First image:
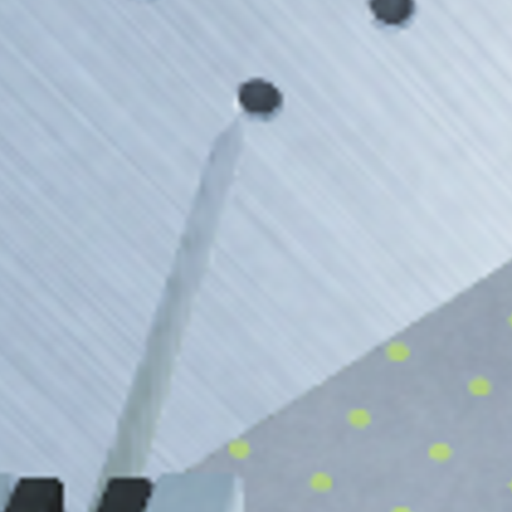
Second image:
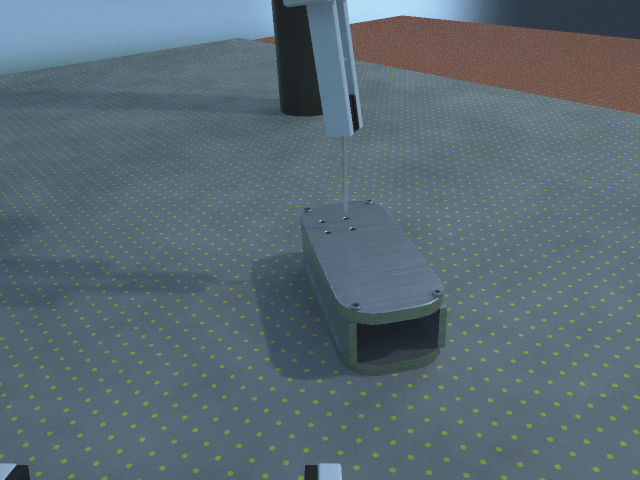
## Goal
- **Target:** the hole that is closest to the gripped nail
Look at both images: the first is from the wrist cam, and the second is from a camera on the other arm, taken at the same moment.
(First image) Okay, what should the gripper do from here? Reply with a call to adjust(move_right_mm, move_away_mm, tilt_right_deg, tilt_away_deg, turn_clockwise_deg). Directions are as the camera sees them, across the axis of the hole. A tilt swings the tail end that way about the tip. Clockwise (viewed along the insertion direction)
adjust(0.9, 3.2, 0, 0, 0)
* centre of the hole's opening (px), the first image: [257, 100]
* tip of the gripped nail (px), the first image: [238, 118]
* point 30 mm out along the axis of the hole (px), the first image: [169, 389]
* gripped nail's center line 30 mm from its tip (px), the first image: [136, 429]
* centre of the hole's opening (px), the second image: [352, 228]
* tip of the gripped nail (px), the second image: [346, 213]
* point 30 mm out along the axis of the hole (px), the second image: [351, 168]
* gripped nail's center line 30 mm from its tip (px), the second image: [343, 152]
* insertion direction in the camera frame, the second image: [0.05, 0.89, 0.46]
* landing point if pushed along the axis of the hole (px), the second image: [346, 227]
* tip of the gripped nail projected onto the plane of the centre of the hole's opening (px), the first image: [257, 58]
